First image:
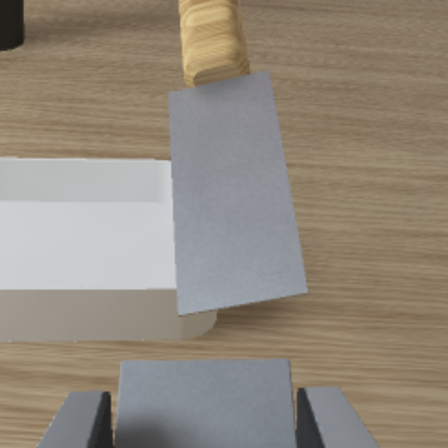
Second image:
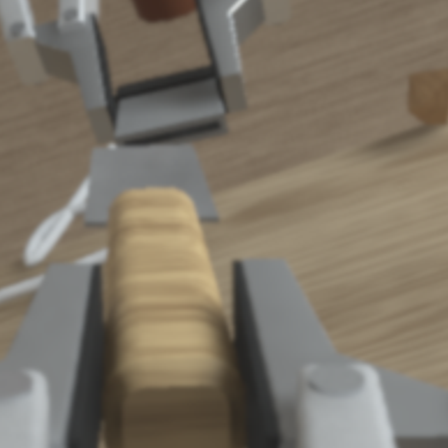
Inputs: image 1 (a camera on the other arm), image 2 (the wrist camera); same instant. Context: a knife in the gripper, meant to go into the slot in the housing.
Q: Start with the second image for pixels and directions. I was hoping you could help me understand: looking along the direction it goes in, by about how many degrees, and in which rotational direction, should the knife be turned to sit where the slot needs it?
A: 11° counterclockwise
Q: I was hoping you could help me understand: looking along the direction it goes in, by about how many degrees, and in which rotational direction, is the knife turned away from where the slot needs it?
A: 11° clockwise
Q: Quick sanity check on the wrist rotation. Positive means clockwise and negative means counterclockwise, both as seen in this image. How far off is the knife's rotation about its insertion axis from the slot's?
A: 11°
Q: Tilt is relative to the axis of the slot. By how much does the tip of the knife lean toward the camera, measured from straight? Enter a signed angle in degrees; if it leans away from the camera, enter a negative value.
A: -4°
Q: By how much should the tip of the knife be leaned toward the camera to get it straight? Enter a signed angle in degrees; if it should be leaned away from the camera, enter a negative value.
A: 4°
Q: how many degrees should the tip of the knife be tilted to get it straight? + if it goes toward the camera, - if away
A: +4°
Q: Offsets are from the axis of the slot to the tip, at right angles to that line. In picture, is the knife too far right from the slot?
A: No
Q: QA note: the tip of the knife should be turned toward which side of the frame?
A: Right
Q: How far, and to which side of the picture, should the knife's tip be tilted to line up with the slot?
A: 2° to the right
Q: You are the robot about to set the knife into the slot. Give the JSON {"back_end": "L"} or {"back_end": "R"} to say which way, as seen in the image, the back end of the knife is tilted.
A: {"back_end": "R"}
